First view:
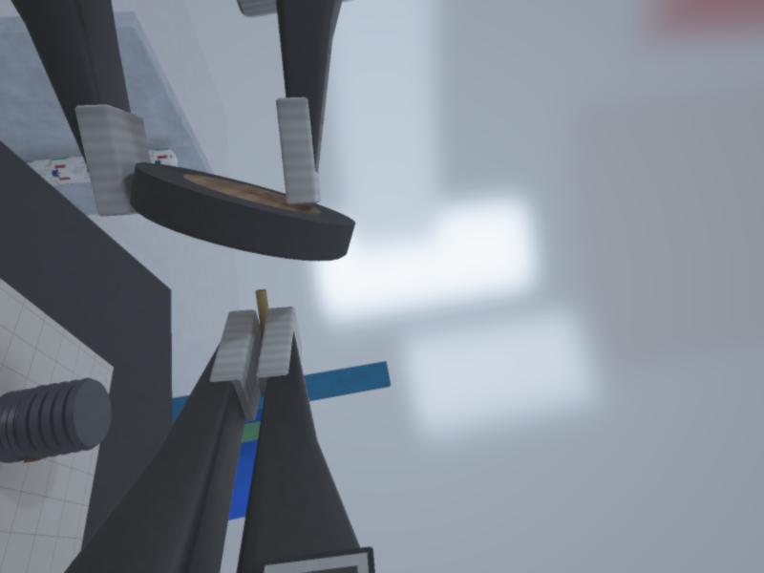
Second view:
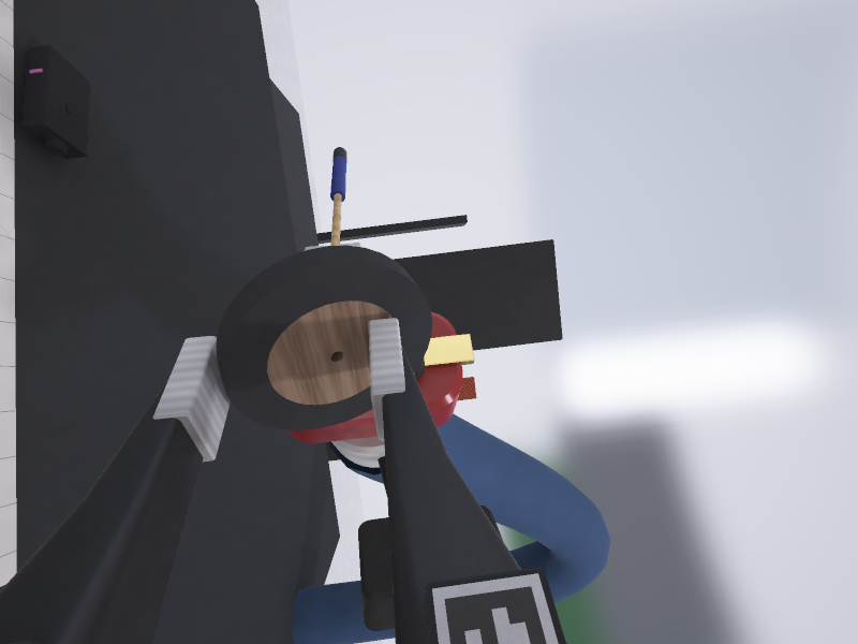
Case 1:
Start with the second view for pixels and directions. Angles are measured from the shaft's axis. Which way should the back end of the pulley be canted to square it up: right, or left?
It should be canted left.

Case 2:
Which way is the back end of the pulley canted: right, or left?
It's canted right.

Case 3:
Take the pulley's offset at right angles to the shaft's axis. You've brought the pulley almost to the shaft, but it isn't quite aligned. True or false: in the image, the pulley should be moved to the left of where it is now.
False

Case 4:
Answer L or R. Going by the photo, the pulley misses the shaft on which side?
L

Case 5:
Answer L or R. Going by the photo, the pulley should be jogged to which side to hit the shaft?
R
